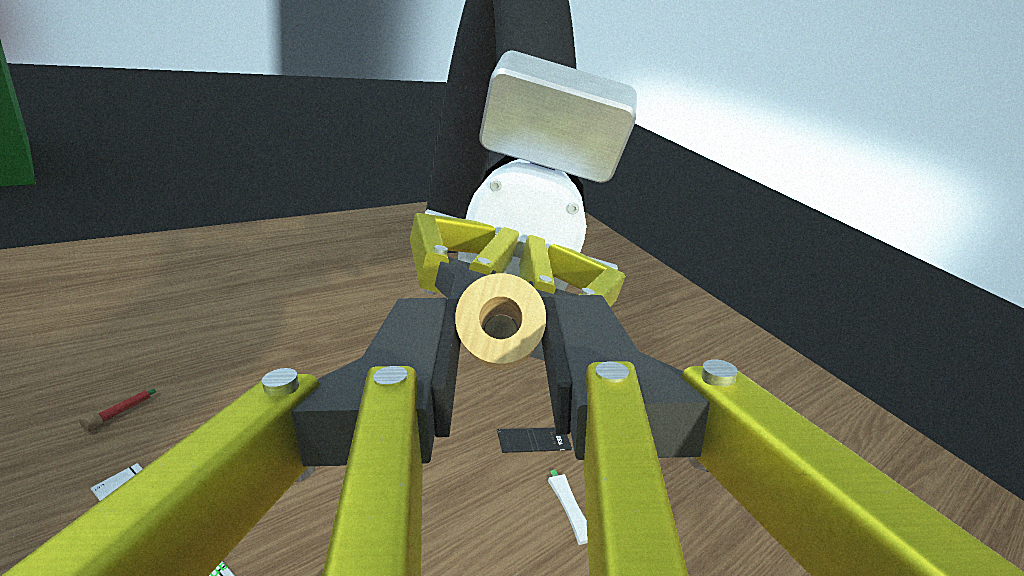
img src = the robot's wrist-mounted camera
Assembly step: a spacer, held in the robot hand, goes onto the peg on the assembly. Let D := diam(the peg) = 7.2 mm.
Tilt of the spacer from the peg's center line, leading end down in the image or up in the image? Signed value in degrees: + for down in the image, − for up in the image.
8

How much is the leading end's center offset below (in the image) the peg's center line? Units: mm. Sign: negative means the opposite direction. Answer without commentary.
0.1

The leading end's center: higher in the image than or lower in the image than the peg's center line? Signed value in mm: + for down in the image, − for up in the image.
0.1

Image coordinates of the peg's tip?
(500, 331)

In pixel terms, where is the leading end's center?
(501, 331)

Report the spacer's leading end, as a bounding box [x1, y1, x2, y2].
[464, 295, 537, 369]

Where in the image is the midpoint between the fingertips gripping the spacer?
(500, 318)

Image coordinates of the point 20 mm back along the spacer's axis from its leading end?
(500, 318)

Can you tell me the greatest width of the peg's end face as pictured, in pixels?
32 px

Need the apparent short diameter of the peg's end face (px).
32 px

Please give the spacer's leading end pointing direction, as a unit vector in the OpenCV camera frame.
[-0.02, 0.20, 0.98]

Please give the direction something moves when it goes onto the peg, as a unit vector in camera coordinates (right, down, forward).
[-0.04, 0.07, 1.00]

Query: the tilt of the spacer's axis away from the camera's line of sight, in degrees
7 degrees

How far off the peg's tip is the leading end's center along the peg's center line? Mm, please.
Unclear from nearly end-on: probably 0 to 7 mm. A look from the side would settle it.

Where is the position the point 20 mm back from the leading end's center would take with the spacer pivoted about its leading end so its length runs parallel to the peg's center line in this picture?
(503, 333)
